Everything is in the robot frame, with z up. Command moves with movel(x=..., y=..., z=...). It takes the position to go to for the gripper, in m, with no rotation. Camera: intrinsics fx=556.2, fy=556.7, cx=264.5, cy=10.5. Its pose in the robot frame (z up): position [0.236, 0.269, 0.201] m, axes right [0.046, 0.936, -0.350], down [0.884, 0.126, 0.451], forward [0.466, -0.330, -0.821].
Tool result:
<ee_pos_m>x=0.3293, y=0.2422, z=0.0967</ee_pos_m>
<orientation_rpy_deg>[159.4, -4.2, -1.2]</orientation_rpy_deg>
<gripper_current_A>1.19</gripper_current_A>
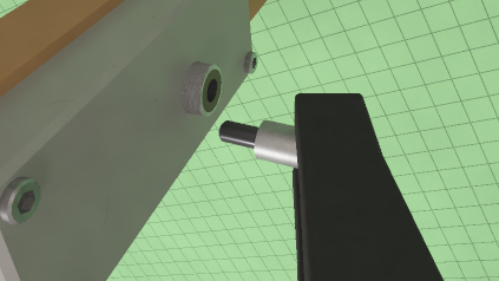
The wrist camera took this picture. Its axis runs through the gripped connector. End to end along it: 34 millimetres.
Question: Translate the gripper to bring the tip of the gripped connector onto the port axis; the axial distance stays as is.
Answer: movel(x=0.3172, y=0.2420, z=0.0966)
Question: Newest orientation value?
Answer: [159.4, -4.2, -1.2]
